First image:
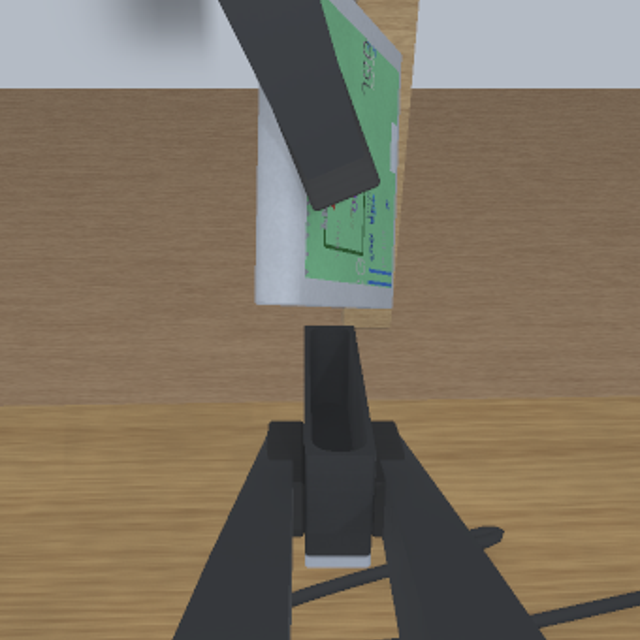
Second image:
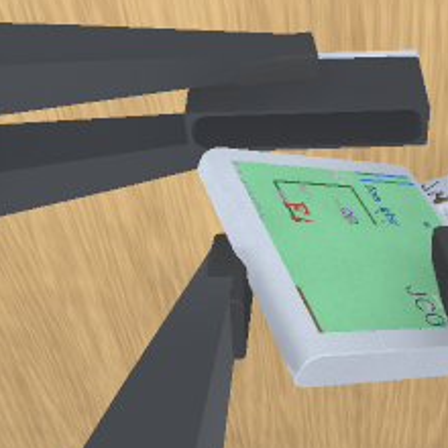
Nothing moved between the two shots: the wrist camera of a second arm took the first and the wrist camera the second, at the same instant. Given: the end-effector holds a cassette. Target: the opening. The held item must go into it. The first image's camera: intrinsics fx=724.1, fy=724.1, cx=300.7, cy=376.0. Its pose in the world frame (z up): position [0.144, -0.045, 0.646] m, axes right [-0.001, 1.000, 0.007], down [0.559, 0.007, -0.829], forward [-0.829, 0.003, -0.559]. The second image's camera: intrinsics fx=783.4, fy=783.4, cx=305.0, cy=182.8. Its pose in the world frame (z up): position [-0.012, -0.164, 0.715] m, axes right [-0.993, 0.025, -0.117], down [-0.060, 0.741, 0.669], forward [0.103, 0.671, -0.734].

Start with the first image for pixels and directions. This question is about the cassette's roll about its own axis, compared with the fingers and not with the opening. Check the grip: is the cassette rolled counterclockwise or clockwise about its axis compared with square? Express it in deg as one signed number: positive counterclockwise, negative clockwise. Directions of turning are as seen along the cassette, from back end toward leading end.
-25
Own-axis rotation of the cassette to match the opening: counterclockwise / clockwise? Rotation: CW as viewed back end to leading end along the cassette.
Counterclockwise
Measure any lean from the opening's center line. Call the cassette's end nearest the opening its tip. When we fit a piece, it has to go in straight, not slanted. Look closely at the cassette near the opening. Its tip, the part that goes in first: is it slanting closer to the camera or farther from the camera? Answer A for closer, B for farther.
A
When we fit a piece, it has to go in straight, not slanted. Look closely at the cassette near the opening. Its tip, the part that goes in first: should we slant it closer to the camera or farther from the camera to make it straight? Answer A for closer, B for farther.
B
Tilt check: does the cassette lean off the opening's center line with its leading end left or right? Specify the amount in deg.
0°
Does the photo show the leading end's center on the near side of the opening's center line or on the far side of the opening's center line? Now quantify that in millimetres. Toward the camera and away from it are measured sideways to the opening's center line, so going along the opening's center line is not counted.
0 mm
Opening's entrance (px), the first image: (334, 378)
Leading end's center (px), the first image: (333, 307)
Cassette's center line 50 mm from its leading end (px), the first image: (340, 64)
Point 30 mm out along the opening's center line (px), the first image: (336, 247)
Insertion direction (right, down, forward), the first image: [0.00, 0.90, 0.44]
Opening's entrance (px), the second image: (307, 129)
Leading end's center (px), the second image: (310, 170)
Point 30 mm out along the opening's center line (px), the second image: (310, 208)
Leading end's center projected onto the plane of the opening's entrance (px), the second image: (308, 128)
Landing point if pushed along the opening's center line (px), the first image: (332, 378)
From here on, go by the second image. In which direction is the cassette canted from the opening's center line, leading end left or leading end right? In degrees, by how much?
Left, 21°
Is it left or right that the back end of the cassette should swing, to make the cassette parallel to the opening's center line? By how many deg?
Left, 21°
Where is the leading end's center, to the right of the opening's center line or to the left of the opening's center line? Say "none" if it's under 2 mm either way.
none
